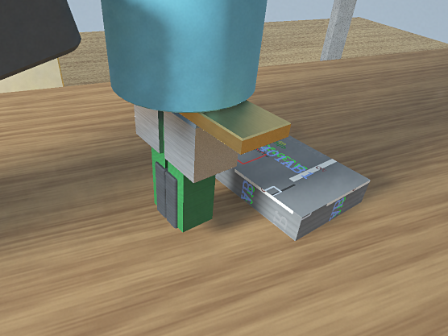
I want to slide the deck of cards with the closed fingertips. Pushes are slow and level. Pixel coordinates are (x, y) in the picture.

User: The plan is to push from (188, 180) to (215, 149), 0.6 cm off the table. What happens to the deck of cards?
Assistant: It slides, and turns clockwise by about 25° (seen from above).
